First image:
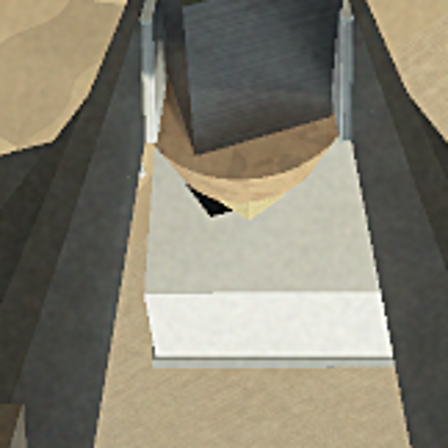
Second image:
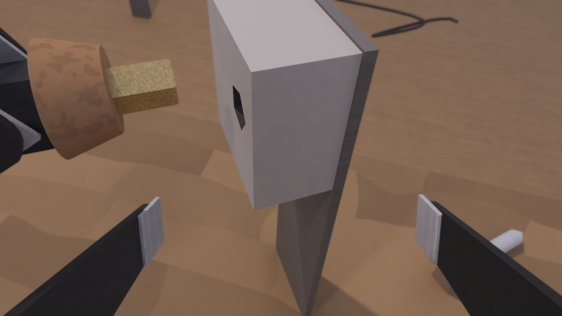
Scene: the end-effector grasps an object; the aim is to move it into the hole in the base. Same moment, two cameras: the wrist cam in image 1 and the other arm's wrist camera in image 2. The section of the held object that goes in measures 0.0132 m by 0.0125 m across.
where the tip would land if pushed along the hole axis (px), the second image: [232, 70]
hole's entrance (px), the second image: [238, 108]
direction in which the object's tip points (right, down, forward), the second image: [0.94, -0.22, 0.26]
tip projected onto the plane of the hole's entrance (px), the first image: [248, 231]
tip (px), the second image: [173, 79]
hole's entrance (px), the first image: [222, 184]
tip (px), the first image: [248, 187]
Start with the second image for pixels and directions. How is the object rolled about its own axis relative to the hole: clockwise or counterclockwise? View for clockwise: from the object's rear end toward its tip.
counterclockwise
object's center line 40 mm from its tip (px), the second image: [15, 106]
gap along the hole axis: 17.1 mm
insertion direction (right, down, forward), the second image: [0.94, -0.22, 0.26]
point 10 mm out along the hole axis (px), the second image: [206, 114]
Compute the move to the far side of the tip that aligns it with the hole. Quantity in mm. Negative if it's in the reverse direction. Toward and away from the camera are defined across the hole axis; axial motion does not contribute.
2.1
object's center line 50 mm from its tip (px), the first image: [246, 16]
